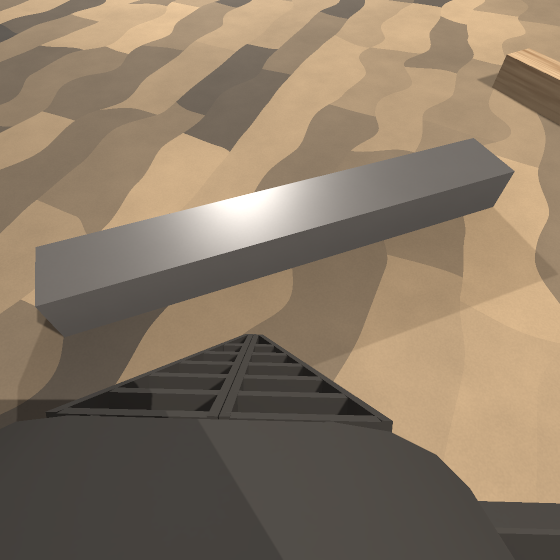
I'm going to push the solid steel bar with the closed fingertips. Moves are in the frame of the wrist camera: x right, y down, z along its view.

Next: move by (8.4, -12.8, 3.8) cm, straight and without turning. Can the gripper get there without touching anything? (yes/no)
yes
